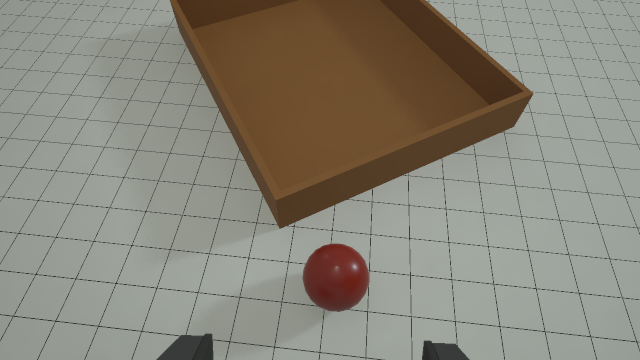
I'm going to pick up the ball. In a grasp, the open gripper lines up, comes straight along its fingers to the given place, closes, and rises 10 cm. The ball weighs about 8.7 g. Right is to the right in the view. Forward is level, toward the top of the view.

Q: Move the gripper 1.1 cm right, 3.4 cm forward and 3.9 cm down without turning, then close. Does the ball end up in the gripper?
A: No.
